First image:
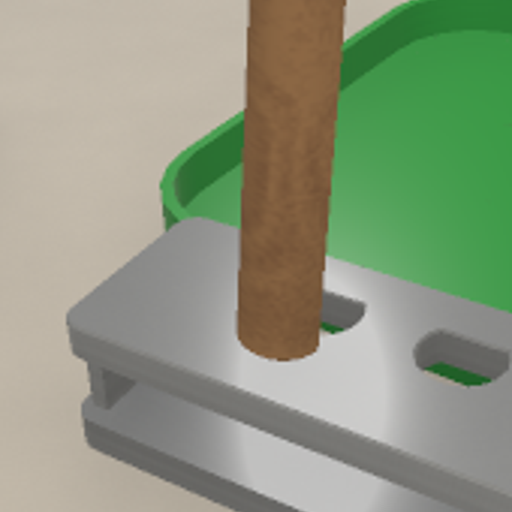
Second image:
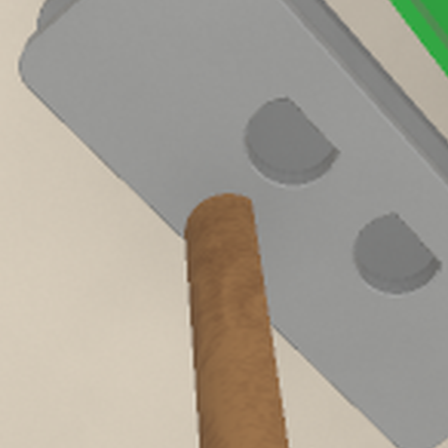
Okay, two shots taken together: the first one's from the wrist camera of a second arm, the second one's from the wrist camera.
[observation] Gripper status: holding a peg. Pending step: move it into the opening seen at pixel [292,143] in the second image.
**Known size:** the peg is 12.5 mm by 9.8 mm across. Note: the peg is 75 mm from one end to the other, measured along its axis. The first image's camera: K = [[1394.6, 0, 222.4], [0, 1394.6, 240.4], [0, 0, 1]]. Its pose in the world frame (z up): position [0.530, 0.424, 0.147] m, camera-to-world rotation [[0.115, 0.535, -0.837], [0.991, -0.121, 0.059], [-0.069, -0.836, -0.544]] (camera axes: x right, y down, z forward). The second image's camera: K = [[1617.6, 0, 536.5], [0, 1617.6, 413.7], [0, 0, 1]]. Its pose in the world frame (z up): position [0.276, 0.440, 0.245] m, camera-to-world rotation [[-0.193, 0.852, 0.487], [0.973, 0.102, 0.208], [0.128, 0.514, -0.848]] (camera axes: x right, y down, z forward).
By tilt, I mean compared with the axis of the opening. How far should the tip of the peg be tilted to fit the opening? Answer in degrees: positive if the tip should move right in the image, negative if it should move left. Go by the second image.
+5°
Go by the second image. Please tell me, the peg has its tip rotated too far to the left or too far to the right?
Too far to the left.
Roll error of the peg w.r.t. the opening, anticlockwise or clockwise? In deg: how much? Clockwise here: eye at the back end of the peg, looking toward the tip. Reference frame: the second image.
38° clockwise
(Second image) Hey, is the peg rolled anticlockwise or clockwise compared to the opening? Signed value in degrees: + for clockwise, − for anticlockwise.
38
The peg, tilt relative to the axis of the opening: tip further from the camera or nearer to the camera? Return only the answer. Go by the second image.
nearer
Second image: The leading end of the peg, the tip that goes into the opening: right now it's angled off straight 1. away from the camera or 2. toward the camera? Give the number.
2
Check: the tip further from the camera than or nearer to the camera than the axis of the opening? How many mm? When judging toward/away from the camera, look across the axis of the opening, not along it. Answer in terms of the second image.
12.0 mm further
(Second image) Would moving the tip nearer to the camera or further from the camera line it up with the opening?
nearer
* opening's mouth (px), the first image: [319, 307]
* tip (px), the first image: [281, 335]
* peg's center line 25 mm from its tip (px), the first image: [290, 183]
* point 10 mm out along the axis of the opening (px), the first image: [317, 251]
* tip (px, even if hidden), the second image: [229, 231]
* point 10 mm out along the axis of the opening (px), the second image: [292, 170]
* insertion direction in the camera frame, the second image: [-0.13, -0.51, 0.85]
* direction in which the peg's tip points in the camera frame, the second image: [-0.21, -0.55, 0.81]
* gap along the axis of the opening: 5.2 mm
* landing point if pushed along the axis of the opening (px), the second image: [230, 216]
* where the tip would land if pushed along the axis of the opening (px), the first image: [282, 364]
